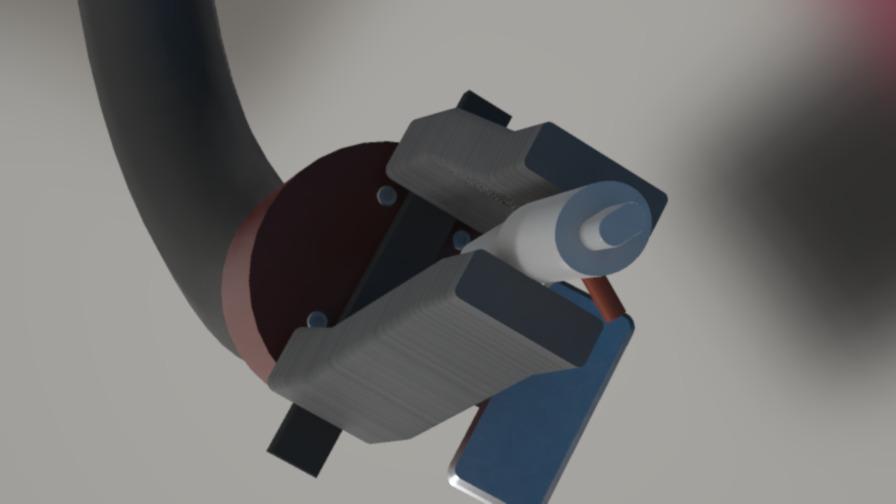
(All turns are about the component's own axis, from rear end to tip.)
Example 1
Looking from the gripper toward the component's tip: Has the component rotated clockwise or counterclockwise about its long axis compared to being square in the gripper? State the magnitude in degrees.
counterclockwise, 29.6°
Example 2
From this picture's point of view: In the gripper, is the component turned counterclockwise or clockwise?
clockwise
